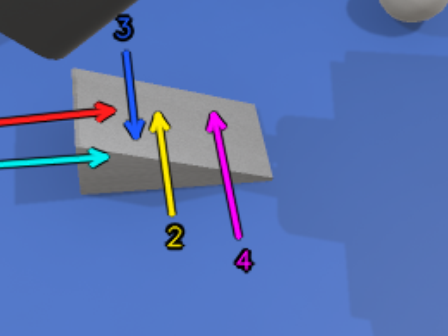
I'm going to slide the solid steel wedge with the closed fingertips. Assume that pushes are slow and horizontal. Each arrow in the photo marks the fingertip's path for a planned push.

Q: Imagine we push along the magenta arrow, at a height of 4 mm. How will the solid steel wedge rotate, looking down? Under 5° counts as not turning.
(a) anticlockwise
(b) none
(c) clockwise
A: a
